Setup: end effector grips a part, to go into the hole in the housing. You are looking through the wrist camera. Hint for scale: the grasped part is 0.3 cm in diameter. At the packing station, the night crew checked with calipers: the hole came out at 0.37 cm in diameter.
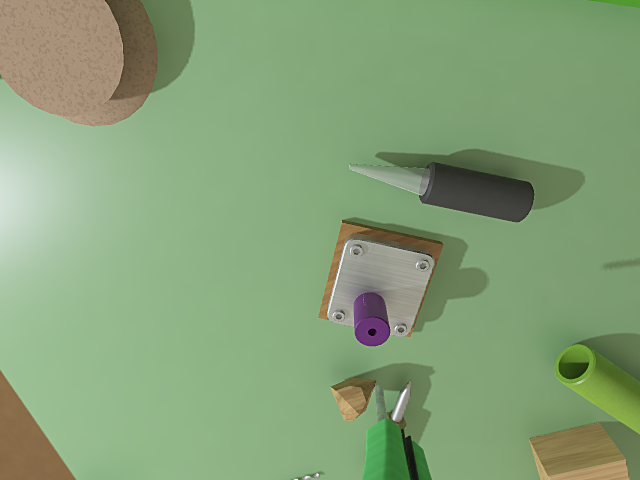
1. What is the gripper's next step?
It's lined up and straight, so guide it straight in.
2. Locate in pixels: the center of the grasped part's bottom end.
[378, 387]
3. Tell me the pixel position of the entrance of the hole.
[372, 332]
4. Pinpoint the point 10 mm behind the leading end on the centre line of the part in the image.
[381, 408]
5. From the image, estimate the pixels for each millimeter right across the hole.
2.4
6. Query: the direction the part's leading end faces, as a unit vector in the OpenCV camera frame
[0.05, -0.37, 0.93]
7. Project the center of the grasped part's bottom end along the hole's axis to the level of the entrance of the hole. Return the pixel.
[372, 332]
